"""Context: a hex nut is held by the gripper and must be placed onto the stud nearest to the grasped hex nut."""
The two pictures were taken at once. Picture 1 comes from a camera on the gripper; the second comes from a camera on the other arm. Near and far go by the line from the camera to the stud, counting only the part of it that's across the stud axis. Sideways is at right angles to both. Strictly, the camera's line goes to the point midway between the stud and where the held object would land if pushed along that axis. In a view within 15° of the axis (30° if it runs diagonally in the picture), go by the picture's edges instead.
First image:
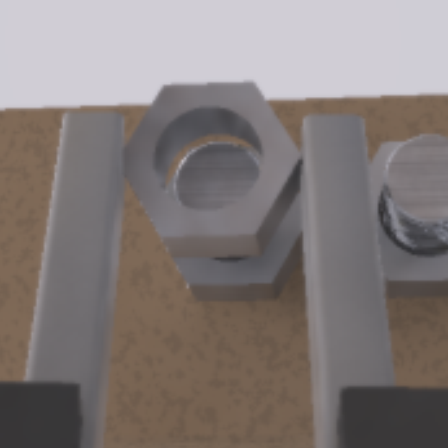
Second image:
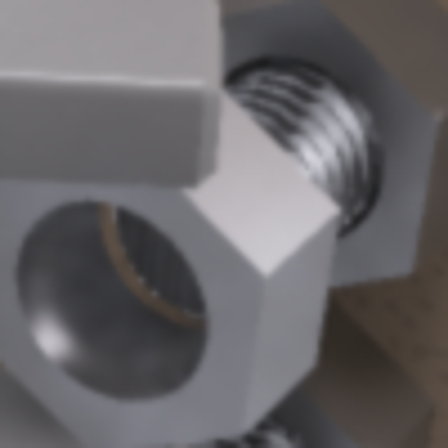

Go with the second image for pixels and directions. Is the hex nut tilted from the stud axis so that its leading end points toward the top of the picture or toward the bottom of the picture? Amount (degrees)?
0 degrees

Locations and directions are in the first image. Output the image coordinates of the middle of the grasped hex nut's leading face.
(217, 183)

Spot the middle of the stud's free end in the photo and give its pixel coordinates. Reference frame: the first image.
(218, 183)

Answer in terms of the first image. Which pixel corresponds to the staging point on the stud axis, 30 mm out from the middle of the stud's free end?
(181, 77)

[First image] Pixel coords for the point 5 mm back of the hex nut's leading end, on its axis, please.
(212, 168)

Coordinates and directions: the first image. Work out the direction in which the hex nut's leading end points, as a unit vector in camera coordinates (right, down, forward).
[0.12, 0.40, 0.91]

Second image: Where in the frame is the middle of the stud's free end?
(193, 235)

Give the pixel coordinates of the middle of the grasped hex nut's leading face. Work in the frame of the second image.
(191, 234)

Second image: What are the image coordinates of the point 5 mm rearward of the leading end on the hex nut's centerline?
(145, 273)

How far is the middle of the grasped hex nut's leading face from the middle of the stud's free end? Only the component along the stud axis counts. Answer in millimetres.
0.1 mm

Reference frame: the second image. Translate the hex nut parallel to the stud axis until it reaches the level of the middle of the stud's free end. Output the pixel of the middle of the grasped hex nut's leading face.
(193, 233)

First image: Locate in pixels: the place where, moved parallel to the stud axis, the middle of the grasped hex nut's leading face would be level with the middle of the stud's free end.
(217, 183)
